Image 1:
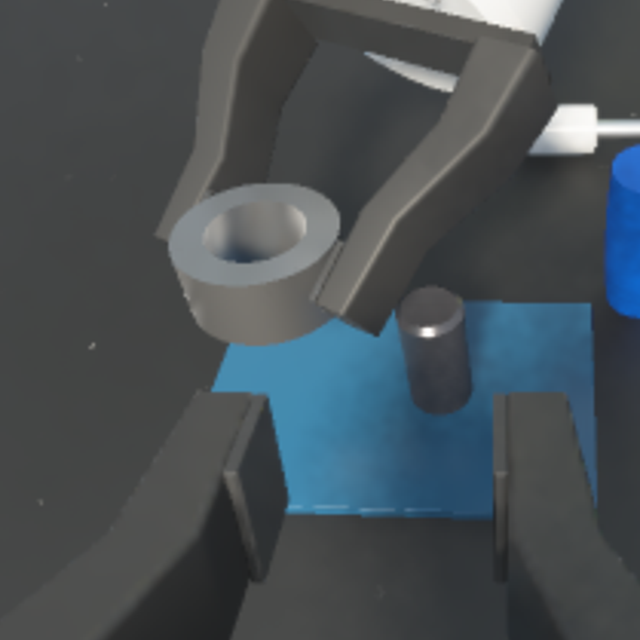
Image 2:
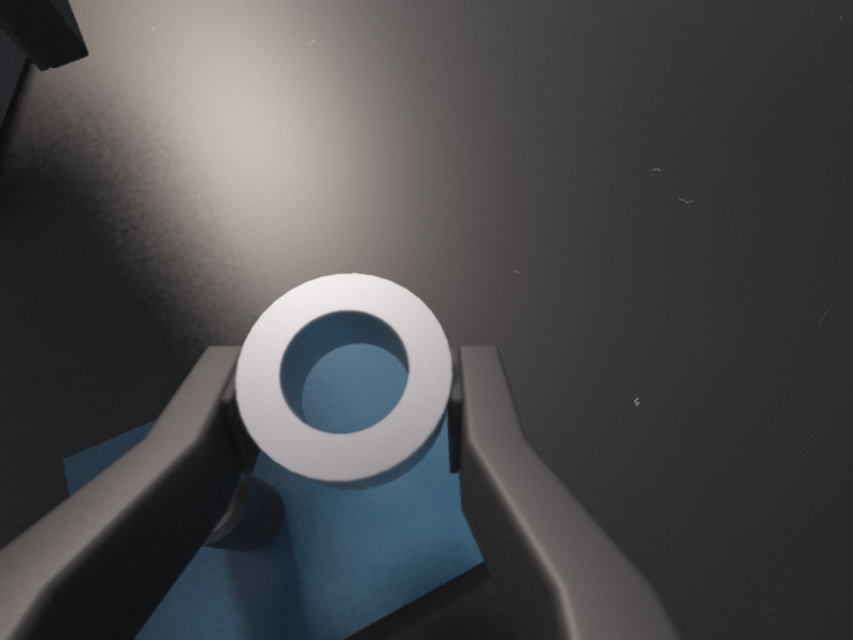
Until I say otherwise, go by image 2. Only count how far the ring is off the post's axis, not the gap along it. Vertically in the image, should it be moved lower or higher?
Lower
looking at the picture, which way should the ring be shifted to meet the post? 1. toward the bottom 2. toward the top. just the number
1
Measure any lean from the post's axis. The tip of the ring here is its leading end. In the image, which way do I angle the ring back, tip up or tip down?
Tip down
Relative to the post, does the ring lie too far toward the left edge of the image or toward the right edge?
It lies too far toward the right edge.
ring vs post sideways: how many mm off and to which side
32.8 mm, right
